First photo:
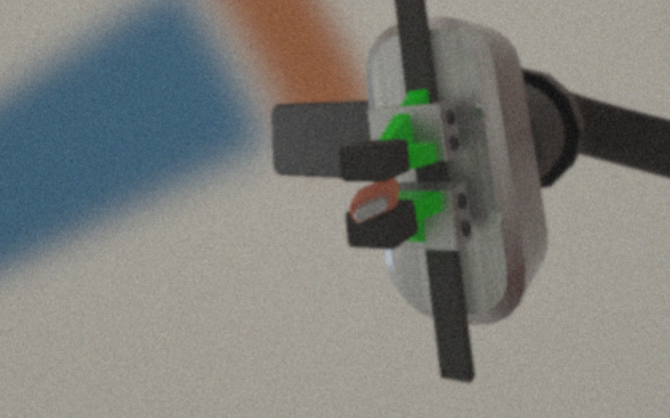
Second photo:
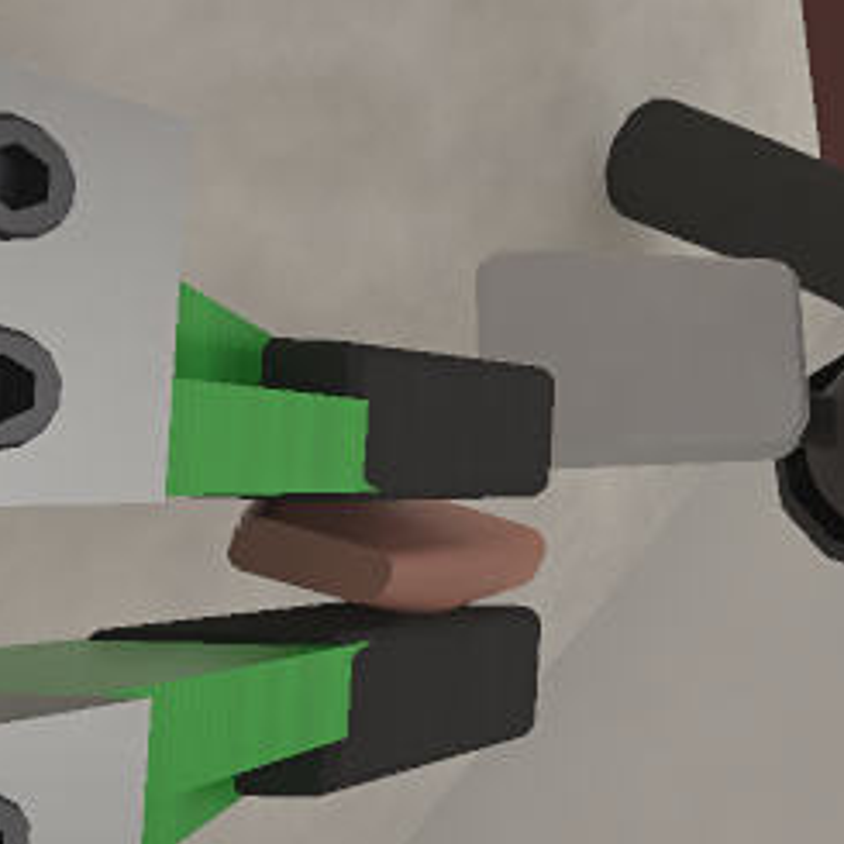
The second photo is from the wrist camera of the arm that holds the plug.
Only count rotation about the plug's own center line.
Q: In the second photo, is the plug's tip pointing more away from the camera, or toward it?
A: Away
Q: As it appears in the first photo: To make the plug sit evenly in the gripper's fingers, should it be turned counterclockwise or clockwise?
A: Clockwise
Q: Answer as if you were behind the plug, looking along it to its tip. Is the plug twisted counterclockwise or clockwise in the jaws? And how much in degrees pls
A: Clockwise, 20°
